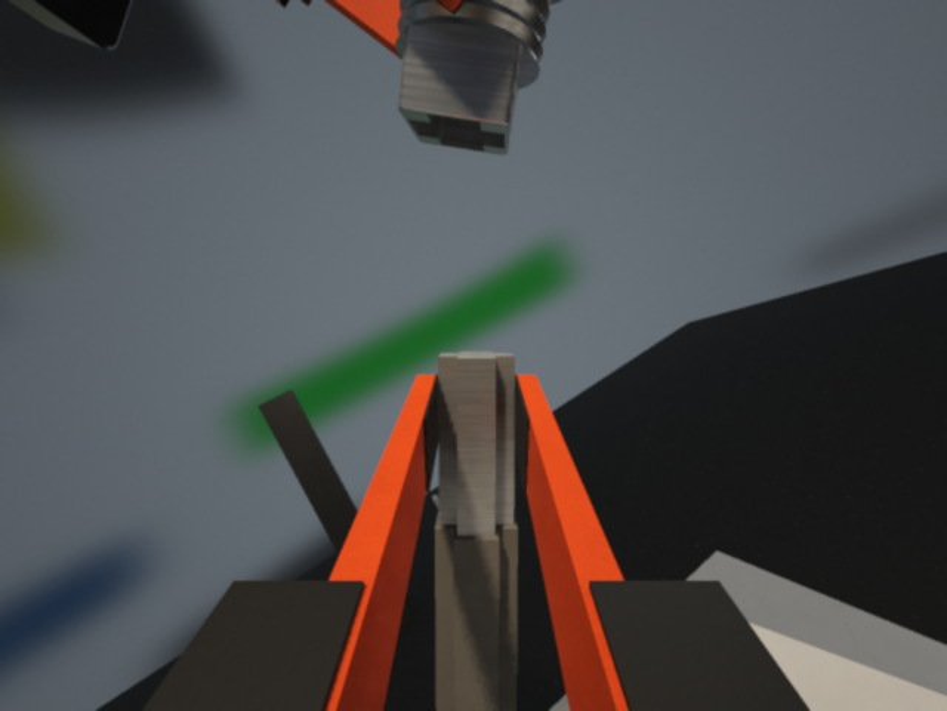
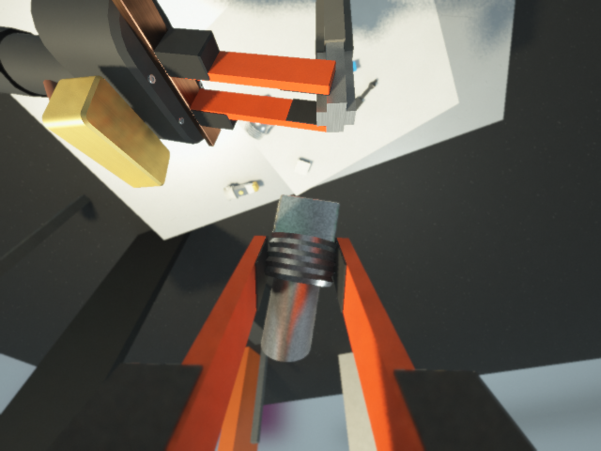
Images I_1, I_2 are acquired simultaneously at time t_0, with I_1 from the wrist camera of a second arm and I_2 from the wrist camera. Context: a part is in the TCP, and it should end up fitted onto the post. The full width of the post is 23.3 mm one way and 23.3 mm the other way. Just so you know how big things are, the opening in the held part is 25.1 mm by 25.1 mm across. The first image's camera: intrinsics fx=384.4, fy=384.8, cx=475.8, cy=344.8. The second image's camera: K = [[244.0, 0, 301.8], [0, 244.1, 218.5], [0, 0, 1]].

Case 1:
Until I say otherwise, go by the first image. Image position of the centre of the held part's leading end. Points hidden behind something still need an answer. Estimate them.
(458, 134)
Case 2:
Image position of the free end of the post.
(476, 354)
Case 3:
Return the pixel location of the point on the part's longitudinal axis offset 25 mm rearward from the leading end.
(472, 29)
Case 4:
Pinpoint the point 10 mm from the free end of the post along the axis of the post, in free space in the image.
(476, 323)
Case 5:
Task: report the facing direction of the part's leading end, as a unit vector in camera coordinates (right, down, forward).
[-0.16, 0.96, 0.22]
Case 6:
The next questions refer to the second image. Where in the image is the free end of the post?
(335, 118)
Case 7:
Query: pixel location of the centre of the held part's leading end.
(310, 206)
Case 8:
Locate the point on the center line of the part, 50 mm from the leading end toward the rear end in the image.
(292, 310)
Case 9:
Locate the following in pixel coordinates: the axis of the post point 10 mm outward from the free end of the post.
(336, 131)
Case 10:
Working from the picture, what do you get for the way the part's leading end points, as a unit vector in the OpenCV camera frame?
[0.17, -0.96, 0.21]
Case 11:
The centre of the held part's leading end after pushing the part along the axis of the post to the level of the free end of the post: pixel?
(311, 113)
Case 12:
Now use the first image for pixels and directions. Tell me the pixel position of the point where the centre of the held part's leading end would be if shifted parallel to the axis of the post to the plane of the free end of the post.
(459, 359)
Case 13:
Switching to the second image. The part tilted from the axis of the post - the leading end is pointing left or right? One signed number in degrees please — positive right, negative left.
+9.1
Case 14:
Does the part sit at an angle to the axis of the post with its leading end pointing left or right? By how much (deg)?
Right, 9.1°
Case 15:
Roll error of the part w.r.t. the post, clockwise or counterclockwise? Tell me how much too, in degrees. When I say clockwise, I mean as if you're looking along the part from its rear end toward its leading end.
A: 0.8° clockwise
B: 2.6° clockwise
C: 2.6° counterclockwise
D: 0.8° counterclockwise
B
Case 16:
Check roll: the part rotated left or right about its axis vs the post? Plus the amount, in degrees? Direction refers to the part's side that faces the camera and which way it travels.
Right, 2.6°
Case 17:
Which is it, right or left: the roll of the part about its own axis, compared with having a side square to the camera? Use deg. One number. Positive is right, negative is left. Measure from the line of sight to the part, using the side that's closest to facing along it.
-3.6
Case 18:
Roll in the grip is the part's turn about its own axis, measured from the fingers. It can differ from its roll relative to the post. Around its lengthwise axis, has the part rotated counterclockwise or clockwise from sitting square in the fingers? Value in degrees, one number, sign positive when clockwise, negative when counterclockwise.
-3.2
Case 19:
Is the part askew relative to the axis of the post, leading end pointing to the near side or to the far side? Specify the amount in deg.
Near side, 9.0°
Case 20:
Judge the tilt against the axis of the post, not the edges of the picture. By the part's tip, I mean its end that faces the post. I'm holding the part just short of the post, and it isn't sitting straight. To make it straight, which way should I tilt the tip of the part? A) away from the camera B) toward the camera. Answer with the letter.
A
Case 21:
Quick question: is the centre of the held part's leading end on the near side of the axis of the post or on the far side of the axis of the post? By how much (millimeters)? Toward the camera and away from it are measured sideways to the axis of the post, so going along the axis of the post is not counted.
Near side, 4.9 mm
